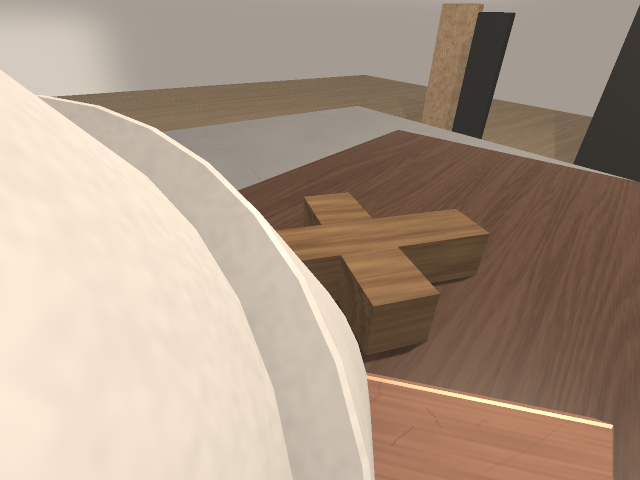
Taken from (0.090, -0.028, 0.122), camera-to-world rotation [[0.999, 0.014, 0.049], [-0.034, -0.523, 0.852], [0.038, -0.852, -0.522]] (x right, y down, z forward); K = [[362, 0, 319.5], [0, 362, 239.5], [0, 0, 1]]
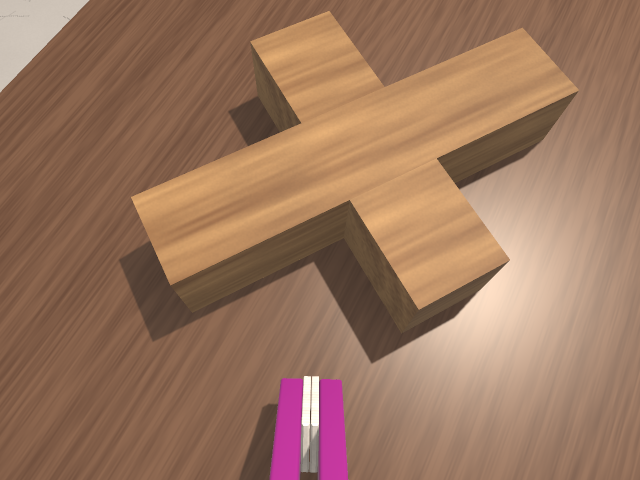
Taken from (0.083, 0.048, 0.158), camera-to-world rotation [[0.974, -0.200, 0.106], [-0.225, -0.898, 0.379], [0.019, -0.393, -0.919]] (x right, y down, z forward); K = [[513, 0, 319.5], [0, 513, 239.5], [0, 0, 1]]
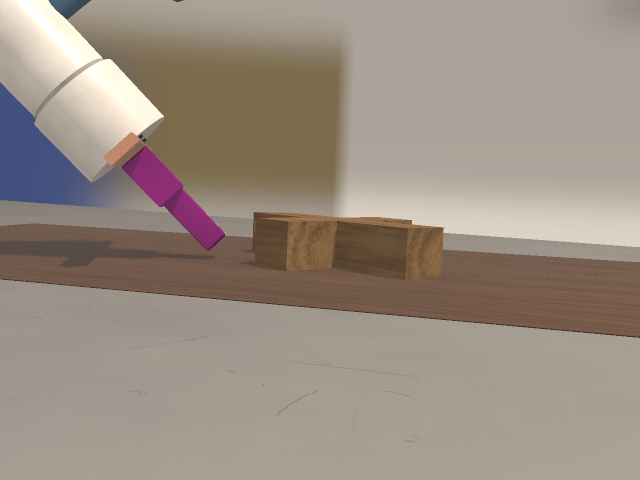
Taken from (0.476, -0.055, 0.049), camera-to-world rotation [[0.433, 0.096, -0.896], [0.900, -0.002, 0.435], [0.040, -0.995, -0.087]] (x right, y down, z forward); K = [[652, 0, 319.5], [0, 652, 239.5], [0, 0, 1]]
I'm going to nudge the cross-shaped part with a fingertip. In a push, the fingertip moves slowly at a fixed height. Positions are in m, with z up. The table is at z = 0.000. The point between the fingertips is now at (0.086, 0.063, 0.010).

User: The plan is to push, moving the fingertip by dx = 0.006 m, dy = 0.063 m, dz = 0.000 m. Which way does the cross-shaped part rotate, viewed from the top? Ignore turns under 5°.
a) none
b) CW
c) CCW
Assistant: b

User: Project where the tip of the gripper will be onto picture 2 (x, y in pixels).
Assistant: (285, 196)

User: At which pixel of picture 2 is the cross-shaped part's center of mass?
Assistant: (363, 164)
